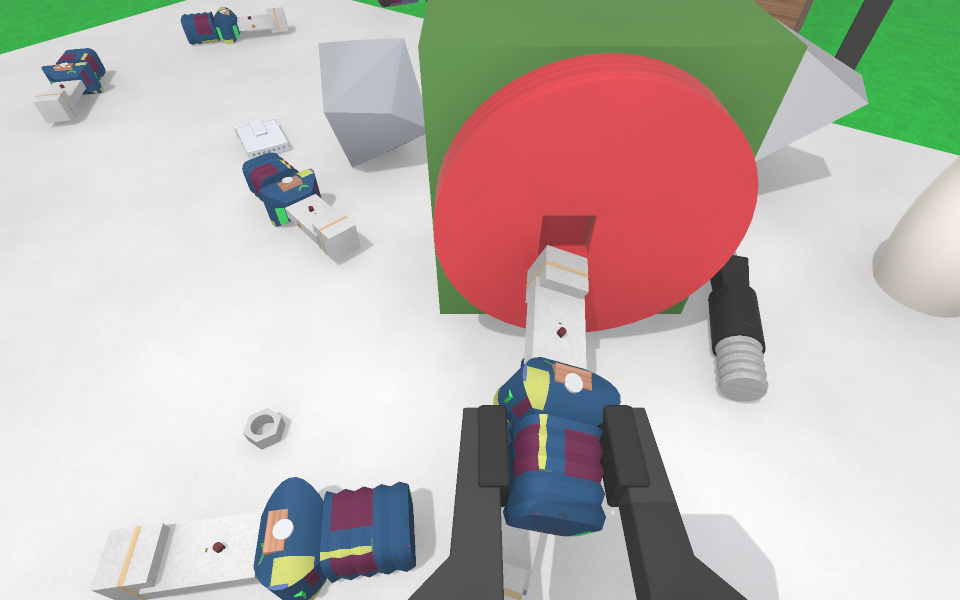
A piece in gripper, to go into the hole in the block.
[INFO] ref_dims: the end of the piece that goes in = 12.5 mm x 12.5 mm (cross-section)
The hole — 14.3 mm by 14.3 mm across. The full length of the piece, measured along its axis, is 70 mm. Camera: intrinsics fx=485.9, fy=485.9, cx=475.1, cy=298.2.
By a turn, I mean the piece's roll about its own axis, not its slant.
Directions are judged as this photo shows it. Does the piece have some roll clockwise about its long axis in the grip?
Yes
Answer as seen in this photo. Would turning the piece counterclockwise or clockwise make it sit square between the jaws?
Counterclockwise
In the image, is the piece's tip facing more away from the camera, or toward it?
Away
